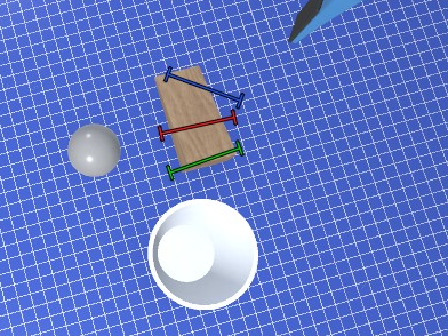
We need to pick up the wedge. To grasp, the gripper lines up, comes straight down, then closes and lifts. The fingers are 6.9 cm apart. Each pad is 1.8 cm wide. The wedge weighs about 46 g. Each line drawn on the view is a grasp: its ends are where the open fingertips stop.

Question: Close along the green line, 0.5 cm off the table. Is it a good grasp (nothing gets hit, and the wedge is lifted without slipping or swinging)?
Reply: Yes.
